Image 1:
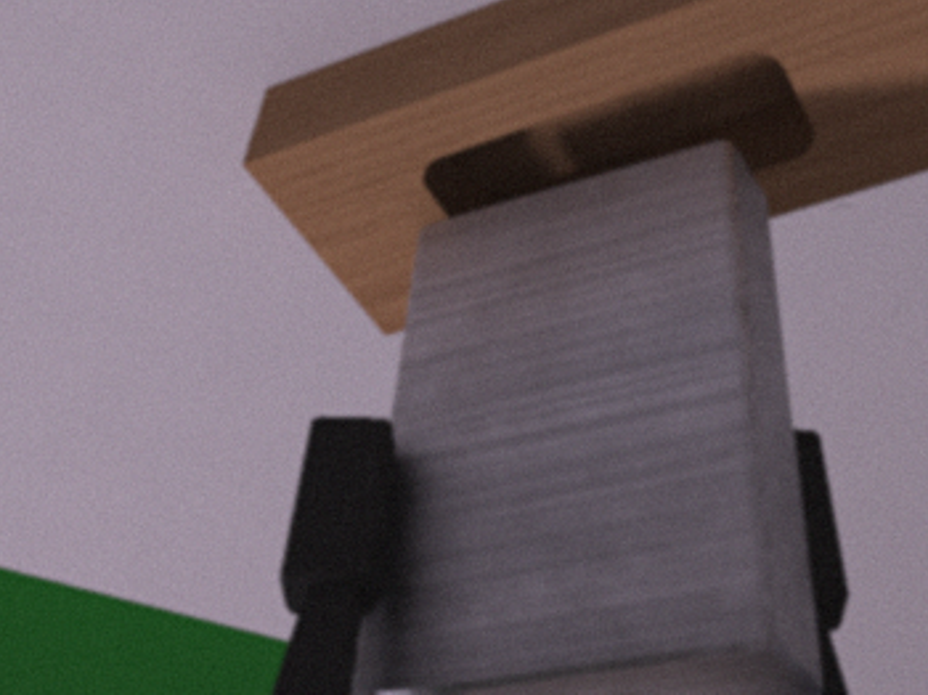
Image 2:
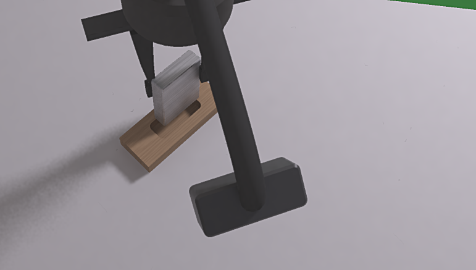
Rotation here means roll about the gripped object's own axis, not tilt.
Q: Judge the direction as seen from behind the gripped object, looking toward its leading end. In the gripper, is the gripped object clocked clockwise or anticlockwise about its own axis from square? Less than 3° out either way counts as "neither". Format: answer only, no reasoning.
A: anticlockwise
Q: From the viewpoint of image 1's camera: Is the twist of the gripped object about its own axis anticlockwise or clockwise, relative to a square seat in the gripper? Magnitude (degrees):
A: 27° anticlockwise
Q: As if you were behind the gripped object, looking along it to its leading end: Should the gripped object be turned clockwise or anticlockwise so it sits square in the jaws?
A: clockwise
